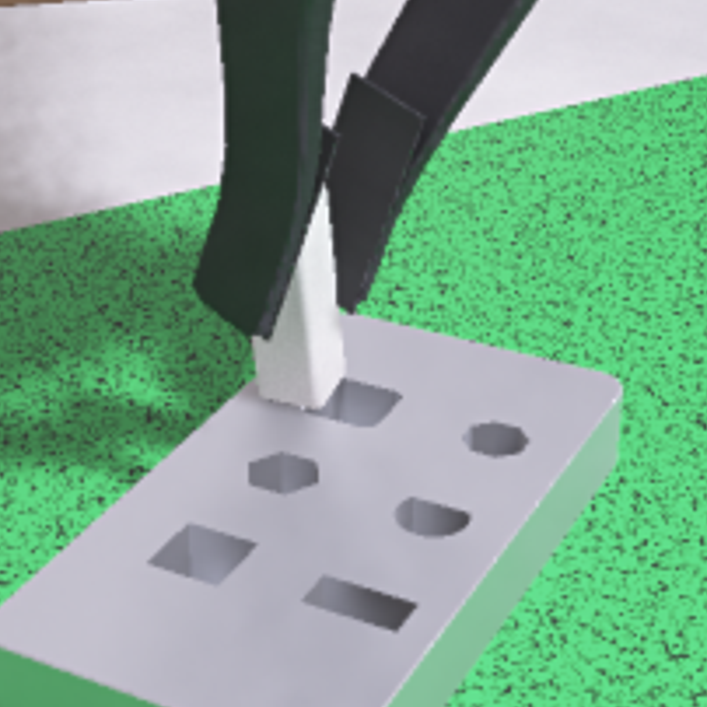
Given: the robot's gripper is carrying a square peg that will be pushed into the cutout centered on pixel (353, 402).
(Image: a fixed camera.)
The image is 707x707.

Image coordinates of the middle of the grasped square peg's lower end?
(302, 384)
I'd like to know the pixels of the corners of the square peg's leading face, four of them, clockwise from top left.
(287, 359), (344, 371), (318, 410), (260, 397)
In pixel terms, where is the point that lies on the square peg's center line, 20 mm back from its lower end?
(291, 292)
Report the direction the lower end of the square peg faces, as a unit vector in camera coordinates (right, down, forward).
[0.12, 0.79, 0.60]
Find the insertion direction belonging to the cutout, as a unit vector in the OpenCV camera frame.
[0.02, 0.89, 0.46]
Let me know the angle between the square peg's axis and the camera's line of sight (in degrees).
51 deg
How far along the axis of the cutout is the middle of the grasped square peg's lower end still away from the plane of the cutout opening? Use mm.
1 mm
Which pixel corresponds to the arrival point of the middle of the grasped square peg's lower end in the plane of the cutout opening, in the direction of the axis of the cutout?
(302, 390)
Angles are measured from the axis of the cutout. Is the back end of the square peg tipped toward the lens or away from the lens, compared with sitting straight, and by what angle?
Toward the lens, 10°
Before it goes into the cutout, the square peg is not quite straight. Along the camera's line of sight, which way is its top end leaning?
Toward the camera
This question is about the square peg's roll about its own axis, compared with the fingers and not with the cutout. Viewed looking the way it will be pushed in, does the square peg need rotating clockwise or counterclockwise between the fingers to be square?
clockwise
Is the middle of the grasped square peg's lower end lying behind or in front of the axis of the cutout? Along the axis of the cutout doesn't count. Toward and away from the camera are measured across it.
behind
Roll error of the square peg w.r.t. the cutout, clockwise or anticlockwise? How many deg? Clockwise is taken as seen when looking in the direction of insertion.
anticlockwise, 3 deg
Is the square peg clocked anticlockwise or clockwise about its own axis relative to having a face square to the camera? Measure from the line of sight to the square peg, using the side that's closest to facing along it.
clockwise
